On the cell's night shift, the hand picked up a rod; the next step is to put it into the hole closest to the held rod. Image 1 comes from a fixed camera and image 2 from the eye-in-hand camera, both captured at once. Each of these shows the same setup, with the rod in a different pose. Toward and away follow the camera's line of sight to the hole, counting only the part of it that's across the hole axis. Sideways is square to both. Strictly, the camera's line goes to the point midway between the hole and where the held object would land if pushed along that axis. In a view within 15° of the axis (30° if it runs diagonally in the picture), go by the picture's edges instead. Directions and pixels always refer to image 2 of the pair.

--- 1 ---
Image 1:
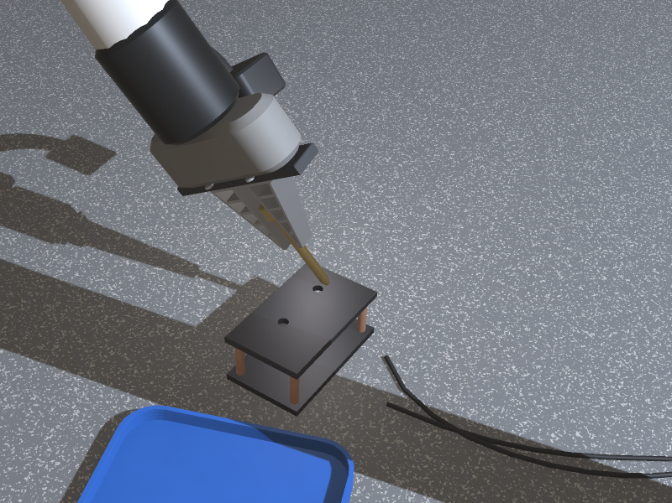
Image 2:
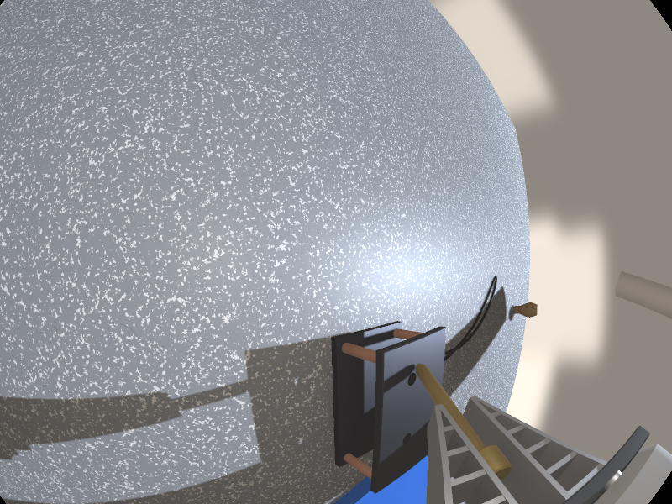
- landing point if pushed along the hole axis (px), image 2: (416, 365)
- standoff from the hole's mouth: 1.1 mm

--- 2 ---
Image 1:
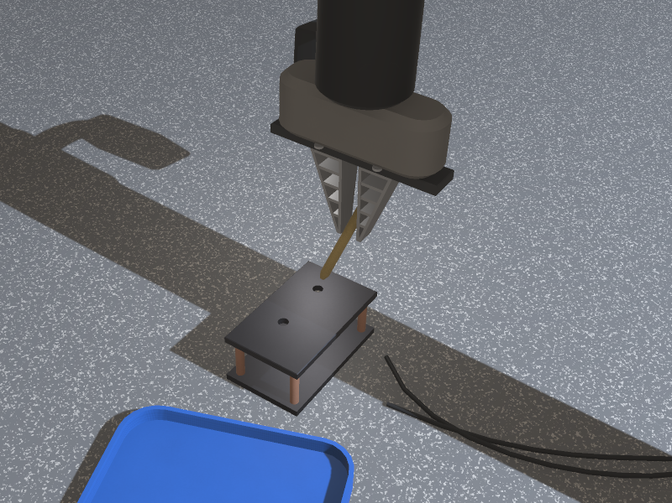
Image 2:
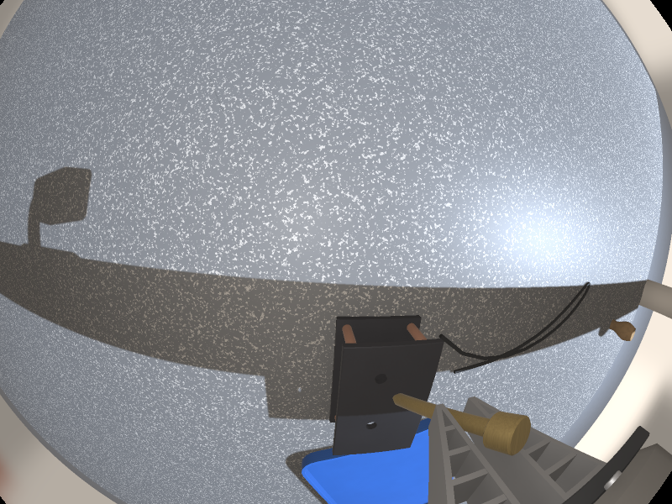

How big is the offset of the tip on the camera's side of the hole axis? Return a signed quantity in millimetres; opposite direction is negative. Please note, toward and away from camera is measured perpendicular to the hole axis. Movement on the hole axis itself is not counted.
-3.8
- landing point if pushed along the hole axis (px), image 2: (388, 382)
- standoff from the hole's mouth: 11.4 mm

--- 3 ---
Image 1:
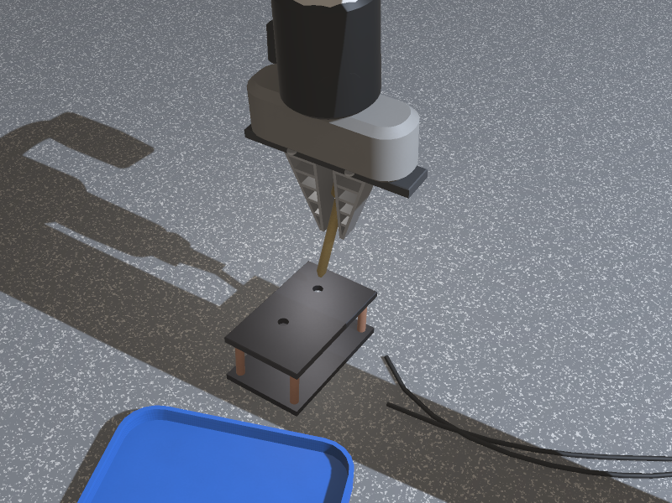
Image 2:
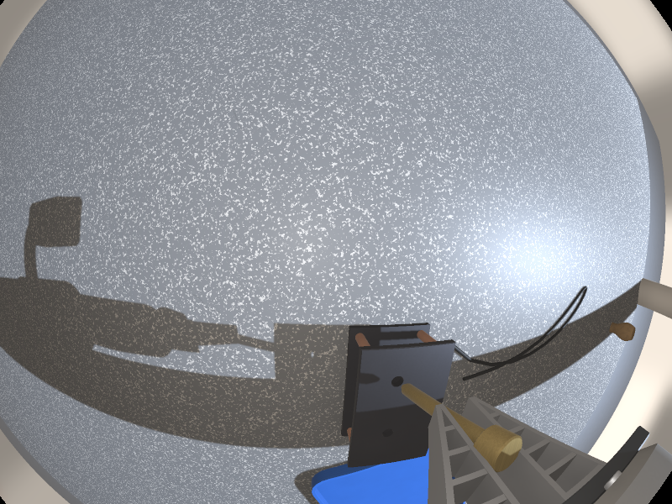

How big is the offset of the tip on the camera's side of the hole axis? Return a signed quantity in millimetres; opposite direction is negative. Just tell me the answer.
+1.7
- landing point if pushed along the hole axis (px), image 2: (397, 378)
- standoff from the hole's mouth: 8.1 mm
